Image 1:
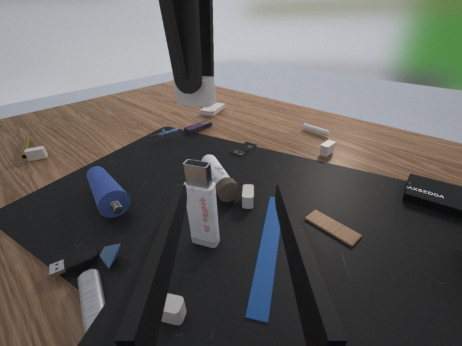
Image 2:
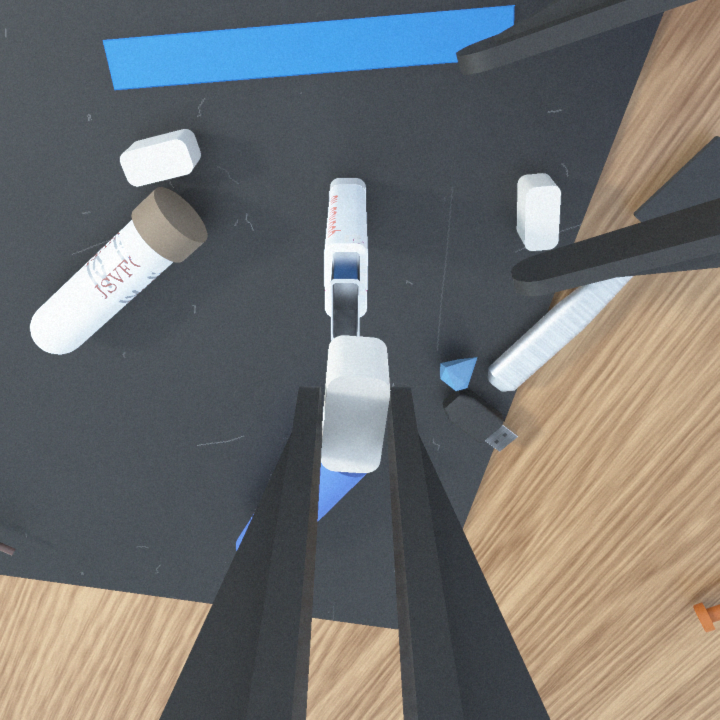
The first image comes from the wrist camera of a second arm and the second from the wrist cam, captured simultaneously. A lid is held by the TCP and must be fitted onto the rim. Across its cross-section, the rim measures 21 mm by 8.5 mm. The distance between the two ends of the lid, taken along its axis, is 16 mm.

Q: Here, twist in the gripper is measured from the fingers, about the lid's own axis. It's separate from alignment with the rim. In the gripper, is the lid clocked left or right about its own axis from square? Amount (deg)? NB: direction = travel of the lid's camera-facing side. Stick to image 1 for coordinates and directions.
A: left, 5 degrees
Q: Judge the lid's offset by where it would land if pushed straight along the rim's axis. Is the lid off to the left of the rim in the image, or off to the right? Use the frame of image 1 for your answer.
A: It's off to the right.
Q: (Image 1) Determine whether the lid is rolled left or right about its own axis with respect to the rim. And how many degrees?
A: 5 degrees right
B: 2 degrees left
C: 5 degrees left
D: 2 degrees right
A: C
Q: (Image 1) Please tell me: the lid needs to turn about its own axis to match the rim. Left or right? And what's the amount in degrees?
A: right, 5 degrees
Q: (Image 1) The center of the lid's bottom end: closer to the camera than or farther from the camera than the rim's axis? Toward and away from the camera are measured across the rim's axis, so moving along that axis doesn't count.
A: closer
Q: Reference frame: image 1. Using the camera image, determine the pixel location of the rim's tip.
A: [196, 163]
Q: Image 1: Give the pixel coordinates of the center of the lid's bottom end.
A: [197, 103]
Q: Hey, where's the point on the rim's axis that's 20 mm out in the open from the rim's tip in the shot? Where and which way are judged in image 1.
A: [193, 140]
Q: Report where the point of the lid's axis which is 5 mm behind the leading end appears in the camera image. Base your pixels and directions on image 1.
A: [195, 95]
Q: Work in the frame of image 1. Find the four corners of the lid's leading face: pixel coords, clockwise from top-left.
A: [175, 105], [186, 99], [218, 101], [209, 107]
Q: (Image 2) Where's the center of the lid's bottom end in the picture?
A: [354, 382]
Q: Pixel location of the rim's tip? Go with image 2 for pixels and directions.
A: [345, 311]
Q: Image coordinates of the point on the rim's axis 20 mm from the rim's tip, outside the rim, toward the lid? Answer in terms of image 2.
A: [344, 346]
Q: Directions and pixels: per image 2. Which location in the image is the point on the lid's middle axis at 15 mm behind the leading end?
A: [354, 424]
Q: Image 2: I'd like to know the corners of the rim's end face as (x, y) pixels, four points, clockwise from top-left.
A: [330, 279], [360, 279], [359, 342], [331, 342]
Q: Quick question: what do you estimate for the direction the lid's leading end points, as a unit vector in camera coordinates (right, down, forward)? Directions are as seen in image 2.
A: [-0.01, -0.54, 0.84]
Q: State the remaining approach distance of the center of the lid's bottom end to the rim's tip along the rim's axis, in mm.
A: 49.3 mm
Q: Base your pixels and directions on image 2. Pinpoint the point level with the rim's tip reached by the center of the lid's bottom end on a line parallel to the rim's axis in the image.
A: [354, 289]
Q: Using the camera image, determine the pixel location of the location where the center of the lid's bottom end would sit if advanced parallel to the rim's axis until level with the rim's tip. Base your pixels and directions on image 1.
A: [203, 166]
